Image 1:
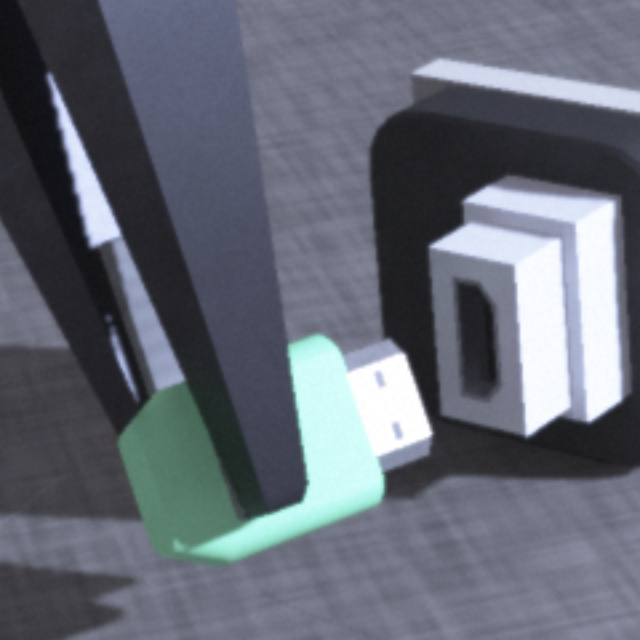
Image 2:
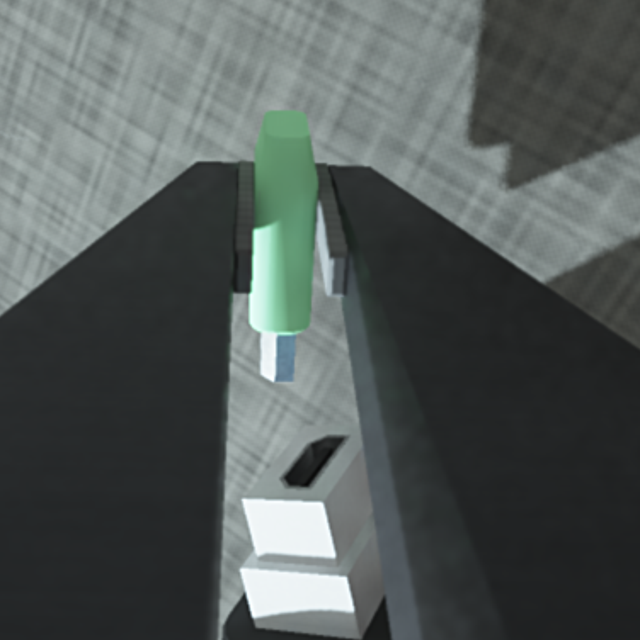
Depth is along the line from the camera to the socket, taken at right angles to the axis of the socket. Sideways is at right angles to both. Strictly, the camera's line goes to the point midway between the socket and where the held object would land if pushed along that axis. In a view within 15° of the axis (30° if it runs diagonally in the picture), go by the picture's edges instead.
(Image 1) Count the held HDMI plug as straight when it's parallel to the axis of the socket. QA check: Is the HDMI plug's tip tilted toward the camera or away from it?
The tip is tilted 14° toward the camera.
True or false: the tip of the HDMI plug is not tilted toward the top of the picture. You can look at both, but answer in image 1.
True
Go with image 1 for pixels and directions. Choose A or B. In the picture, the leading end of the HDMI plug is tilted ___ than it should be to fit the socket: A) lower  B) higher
A
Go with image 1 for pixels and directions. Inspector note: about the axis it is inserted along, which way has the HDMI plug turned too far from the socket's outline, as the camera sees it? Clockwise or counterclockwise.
counterclockwise
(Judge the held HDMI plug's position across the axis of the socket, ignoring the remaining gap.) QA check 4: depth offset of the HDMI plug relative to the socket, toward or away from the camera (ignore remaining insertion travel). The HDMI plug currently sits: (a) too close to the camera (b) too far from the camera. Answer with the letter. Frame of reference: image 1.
a
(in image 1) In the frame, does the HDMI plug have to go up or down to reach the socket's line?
It has to go up in the frame.
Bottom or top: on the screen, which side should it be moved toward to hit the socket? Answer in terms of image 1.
top
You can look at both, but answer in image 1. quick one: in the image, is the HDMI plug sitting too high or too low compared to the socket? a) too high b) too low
b
